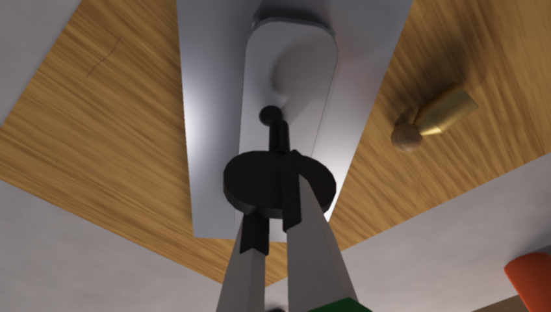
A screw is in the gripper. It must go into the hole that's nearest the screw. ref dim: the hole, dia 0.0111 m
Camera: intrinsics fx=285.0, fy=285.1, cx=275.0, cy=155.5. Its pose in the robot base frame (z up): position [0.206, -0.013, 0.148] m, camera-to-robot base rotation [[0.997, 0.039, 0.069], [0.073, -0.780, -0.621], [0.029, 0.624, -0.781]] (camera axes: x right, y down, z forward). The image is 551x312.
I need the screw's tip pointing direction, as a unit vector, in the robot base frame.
[0.03, 0.03, -1.00]
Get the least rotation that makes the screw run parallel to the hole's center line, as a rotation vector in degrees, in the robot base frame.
[-2, 2, 0]
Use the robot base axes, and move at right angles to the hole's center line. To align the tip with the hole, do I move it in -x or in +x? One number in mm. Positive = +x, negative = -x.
-4.2
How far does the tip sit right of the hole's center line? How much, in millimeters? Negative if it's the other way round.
+3.6
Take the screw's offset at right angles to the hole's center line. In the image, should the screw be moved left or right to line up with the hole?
Left
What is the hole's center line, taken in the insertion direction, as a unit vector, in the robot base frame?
[0.00, 0.00, -1.00]
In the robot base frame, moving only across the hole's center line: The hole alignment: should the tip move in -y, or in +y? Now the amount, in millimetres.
4.6 mm +y
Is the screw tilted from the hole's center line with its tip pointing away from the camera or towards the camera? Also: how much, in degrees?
1° towards
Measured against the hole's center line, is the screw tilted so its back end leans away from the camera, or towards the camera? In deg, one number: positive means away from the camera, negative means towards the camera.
+1
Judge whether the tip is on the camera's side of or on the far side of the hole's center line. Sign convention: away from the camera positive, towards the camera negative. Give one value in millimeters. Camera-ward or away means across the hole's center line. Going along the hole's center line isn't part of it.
+5.0
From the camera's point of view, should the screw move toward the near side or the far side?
Toward the near side.
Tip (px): (279, 126)
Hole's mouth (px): (271, 116)
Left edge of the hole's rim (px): (259, 116)
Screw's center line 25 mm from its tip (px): (279, 159)
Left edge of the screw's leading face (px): (269, 127)
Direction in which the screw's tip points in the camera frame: [0.00, -0.64, 0.77]
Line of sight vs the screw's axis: 34°
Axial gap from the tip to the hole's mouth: 2.0 mm
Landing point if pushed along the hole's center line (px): (278, 124)
